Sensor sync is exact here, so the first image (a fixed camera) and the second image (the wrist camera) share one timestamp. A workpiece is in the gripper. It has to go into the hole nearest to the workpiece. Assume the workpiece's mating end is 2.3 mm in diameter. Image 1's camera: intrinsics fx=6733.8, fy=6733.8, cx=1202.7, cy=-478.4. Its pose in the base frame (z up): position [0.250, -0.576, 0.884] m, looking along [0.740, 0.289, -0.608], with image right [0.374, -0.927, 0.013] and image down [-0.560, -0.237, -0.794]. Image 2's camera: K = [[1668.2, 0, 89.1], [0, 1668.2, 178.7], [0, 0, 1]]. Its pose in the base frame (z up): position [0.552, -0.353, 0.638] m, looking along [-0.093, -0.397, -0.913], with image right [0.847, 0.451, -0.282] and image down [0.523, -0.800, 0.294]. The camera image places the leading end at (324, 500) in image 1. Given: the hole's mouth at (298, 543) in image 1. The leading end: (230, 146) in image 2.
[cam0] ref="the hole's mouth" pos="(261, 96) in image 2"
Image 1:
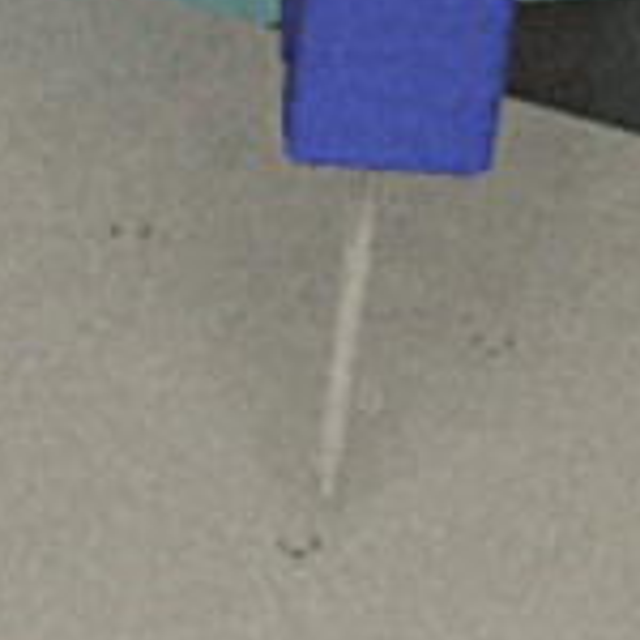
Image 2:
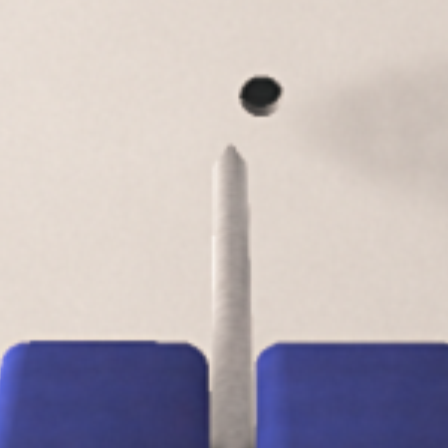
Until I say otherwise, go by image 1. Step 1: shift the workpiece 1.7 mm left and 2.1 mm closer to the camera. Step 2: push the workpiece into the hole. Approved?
No. That move goes the wrong way. Tilt the workpiece's tail end 4° left, pivoting on its leading end. Shift the workpiece 1.7 mm left and 2.1 mm farther from the camera. Then guide it straight in.
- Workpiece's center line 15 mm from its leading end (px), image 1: (347, 324)
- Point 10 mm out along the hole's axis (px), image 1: (304, 428)
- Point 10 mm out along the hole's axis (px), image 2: (264, 151)
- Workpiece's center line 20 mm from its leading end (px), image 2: (231, 301)
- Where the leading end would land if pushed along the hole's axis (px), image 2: (230, 117)
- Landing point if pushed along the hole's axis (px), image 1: (321, 561)
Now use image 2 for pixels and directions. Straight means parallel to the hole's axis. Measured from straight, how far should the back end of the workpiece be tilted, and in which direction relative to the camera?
4°, toward the camera
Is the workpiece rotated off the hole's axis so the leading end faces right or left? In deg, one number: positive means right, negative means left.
0
